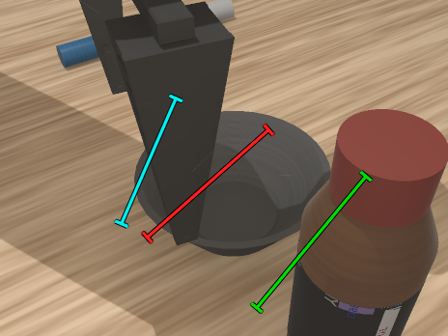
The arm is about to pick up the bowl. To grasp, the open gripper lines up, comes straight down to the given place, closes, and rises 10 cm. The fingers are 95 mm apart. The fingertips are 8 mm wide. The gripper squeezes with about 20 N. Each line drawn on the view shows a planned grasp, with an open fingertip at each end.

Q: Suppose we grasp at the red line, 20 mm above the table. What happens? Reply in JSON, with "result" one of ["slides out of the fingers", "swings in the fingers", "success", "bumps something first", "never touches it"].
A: {"result": "success"}
